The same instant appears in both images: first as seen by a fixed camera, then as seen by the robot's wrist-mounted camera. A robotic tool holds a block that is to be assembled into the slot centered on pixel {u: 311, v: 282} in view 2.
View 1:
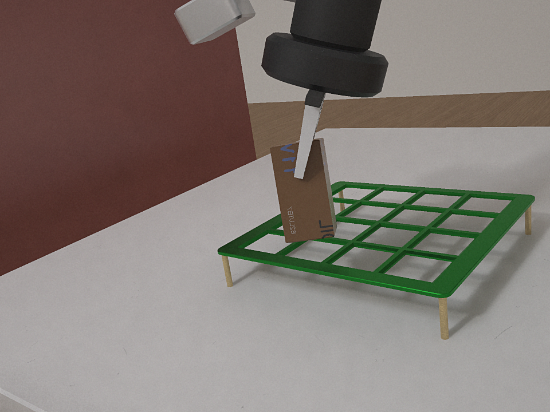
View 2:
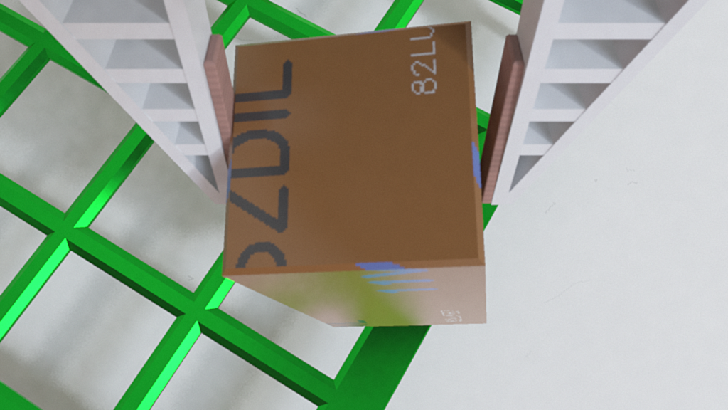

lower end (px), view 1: (312, 235)
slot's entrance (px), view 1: (314, 248)
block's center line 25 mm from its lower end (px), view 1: (306, 201)
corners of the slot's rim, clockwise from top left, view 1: (282, 253), (308, 236), (345, 242), (320, 260)
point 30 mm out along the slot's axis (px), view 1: (309, 212)
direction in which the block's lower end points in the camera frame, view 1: [0.16, 0.98, 0.14]
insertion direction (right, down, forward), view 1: [0.14, 0.94, 0.32]
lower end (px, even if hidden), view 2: (407, 251)
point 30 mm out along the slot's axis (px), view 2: (300, 252)
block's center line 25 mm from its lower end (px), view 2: (392, 223)
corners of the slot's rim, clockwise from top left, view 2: (290, 194), (403, 259), (333, 379), (215, 306)
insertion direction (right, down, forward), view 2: [0.00, 0.33, 0.94]
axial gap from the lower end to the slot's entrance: 20 mm
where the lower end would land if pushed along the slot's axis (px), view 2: (402, 271)
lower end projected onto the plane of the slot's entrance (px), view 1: (315, 260)
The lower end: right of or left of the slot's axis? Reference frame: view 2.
right
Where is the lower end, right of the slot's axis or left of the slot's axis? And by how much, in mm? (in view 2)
24 mm right
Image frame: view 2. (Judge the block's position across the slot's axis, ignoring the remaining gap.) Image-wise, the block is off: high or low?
High
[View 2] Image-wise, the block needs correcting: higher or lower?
Lower
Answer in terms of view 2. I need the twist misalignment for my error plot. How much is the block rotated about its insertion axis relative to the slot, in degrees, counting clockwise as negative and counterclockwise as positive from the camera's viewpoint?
31°
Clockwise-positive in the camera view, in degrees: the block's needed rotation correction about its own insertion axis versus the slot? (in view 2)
31°
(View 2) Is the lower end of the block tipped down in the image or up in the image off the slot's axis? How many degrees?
3° up
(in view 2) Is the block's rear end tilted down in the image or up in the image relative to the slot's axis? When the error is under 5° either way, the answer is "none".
none
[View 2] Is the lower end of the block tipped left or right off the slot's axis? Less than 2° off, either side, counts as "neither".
right
